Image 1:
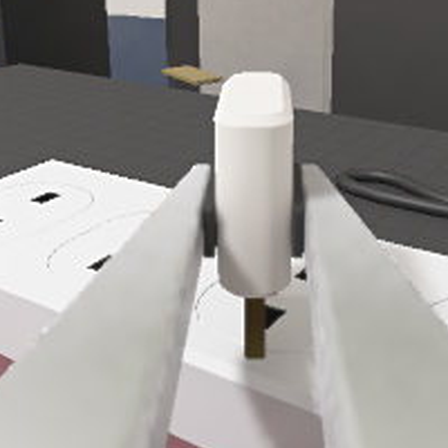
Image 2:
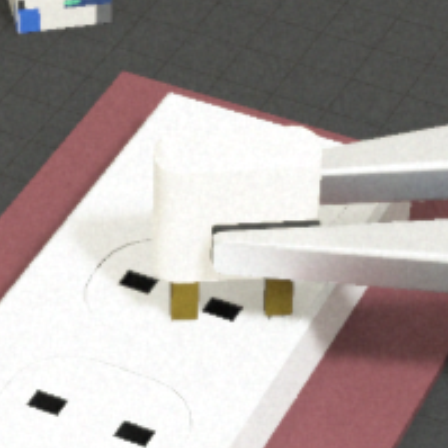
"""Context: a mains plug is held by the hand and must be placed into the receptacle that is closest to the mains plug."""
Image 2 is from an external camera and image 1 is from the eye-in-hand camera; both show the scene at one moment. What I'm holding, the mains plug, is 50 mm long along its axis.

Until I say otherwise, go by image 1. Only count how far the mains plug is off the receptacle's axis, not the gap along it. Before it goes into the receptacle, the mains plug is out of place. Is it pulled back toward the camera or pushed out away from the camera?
Pulled back

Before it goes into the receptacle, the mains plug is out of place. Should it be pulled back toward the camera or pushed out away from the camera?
Pushed out

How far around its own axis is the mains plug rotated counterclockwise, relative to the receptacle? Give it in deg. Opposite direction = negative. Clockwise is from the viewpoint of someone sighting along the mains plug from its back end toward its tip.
+31

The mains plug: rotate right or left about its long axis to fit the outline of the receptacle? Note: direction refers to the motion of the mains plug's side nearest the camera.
left
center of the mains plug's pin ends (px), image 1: [256, 320]
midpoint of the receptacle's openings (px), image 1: [290, 293]
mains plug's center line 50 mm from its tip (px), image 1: [255, 92]
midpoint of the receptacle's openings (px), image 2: [180, 295]
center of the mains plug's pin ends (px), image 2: [230, 314]
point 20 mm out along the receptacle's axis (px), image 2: [181, 230]
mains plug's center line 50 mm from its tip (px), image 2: [237, 145]
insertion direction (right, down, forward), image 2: [0.03, 0.72, 0.69]
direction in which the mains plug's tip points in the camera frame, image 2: [0.03, 0.72, 0.69]
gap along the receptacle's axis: 0 mm
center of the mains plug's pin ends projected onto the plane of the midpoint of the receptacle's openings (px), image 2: [230, 314]
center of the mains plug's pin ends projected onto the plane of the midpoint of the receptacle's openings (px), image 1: [256, 320]

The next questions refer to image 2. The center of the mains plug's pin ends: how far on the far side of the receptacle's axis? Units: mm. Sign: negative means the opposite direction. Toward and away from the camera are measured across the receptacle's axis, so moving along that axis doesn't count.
-6

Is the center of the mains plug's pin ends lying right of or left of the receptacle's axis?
right
